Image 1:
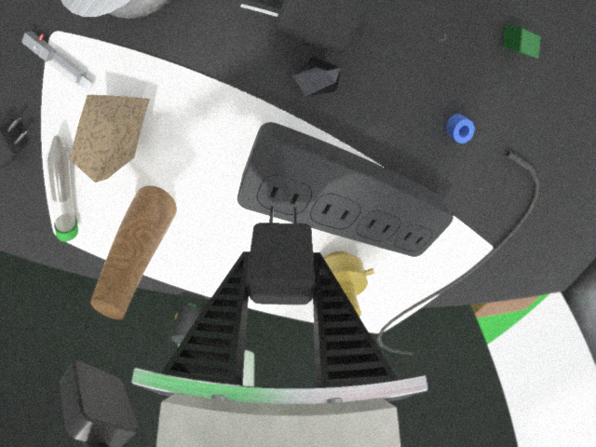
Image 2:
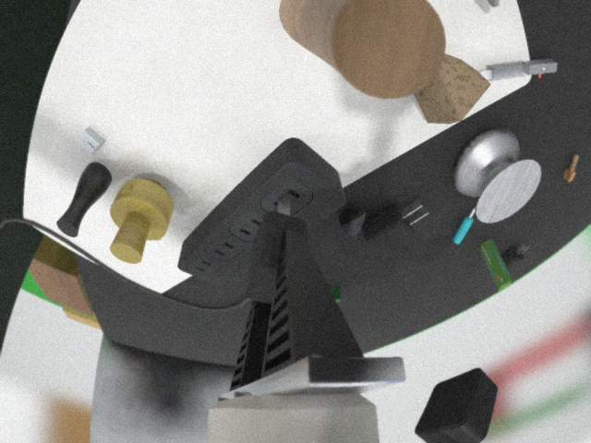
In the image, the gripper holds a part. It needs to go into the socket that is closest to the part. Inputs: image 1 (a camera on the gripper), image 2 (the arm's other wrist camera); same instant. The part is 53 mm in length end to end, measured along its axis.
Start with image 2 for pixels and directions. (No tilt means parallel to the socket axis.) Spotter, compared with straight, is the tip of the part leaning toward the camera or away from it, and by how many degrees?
Away from the camera, 3.6°

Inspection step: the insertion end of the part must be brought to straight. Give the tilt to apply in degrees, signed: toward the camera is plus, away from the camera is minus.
3.6°

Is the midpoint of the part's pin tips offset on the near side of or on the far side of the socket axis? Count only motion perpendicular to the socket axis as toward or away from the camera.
Near side

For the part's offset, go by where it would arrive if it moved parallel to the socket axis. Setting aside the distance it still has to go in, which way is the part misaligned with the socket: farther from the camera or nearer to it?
Nearer

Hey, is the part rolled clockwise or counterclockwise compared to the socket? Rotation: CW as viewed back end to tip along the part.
Counterclockwise

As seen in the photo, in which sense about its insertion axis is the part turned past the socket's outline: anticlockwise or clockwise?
anticlockwise

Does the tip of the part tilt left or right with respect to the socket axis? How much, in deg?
Right, 2.8 deg

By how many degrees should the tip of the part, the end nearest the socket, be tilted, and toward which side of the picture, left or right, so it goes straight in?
2.8° to the left

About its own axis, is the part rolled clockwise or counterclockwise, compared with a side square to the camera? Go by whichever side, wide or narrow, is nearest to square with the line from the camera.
Clockwise

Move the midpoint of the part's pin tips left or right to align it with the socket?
Right
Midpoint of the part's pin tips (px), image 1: (283, 210)
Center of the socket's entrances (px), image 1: (284, 196)
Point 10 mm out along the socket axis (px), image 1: (284, 206)
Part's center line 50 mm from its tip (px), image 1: (280, 289)
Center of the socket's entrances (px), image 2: (286, 200)
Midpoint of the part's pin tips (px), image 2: (279, 206)
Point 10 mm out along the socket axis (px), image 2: (287, 212)
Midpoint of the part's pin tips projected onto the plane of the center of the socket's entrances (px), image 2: (279, 197)
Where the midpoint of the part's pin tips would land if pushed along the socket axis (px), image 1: (283, 202)
